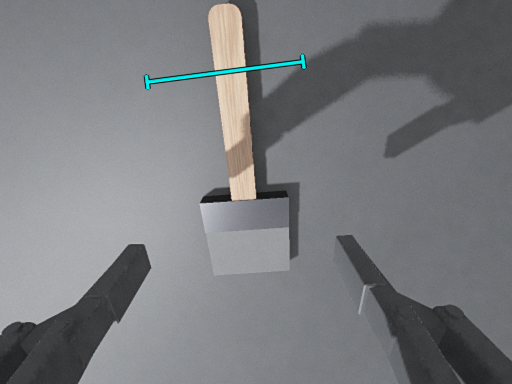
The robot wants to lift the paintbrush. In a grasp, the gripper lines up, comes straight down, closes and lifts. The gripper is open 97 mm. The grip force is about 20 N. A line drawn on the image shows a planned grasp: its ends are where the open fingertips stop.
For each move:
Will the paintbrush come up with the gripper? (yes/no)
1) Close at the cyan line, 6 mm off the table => yes
